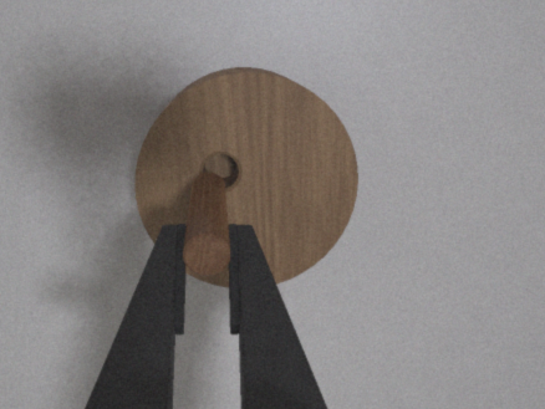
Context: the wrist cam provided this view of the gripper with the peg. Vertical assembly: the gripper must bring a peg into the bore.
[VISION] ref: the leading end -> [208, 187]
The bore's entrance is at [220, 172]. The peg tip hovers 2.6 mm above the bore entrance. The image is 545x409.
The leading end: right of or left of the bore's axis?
left
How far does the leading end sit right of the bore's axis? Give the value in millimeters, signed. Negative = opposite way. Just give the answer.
-4
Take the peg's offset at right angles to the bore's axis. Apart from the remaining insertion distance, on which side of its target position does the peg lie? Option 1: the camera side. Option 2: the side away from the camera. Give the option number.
2
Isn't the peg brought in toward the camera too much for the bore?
No
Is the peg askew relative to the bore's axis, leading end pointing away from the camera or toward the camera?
toward
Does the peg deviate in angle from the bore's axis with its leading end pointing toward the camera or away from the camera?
toward
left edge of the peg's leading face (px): [193, 187]
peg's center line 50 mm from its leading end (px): [206, 254]
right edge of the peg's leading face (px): [223, 188]
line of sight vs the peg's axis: 18 deg
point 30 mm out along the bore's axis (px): [220, 200]
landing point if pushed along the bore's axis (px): [208, 185]
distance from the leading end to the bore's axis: 6 mm
